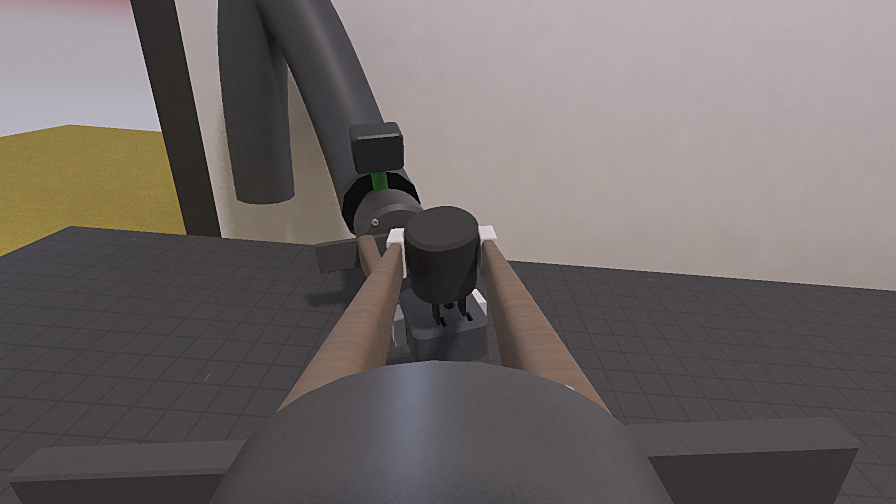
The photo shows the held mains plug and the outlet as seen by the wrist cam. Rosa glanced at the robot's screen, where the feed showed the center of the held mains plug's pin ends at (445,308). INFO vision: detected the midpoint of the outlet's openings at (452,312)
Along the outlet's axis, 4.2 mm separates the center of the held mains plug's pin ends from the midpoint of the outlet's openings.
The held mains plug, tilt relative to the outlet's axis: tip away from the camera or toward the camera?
Away
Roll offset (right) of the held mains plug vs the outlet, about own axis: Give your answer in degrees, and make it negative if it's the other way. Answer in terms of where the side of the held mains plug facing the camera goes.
+5
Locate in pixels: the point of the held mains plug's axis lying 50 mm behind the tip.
(441,226)
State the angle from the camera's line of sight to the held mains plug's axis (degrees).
39 deg
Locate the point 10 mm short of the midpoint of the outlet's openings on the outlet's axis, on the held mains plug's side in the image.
(452,295)
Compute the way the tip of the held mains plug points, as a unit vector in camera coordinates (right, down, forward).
[0.02, 0.74, 0.67]
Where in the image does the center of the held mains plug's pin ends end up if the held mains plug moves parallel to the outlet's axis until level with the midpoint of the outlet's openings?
(445,315)
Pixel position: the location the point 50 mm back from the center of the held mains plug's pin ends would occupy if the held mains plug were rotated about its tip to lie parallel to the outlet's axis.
(441,211)
